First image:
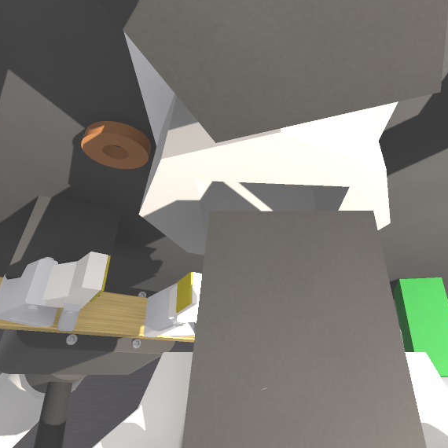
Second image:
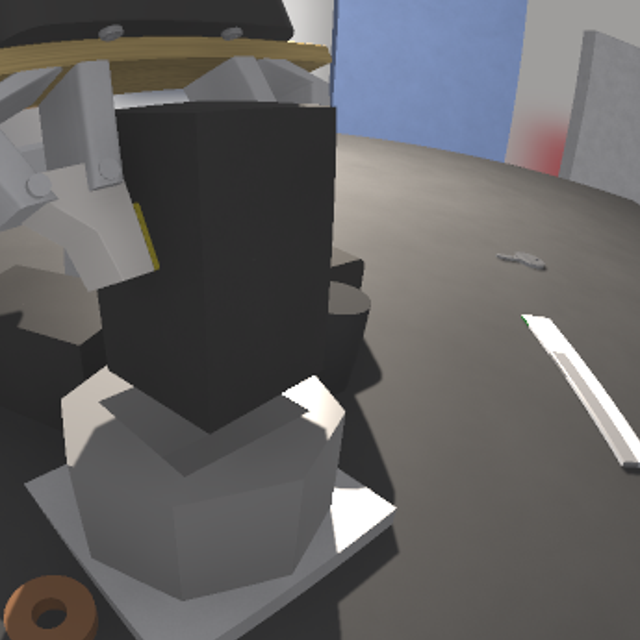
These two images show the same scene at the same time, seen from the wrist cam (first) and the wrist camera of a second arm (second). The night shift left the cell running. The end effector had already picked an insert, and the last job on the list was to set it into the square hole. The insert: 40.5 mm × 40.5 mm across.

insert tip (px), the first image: (287, 245)
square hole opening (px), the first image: (268, 220)
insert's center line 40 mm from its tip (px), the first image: (294, 414)
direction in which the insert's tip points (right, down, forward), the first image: [0.00, -0.79, 0.61]
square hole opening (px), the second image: (201, 405)
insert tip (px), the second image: (214, 369)
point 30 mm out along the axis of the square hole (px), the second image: (196, 301)
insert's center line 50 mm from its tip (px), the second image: (207, 179)
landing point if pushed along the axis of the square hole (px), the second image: (215, 396)
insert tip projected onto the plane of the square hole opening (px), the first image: (286, 219)
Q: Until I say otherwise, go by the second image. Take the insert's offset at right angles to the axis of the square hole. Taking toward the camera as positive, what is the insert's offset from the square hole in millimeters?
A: -4.3 mm
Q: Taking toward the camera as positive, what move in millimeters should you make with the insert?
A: 4.3 mm
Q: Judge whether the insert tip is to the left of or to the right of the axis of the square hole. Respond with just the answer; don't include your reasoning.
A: right
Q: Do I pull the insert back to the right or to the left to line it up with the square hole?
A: left
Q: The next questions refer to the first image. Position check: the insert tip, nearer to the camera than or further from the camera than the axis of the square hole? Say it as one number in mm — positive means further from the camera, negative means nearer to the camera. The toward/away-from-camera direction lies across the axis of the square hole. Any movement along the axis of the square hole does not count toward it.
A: -0.5
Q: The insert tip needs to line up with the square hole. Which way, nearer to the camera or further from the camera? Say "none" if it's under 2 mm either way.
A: none
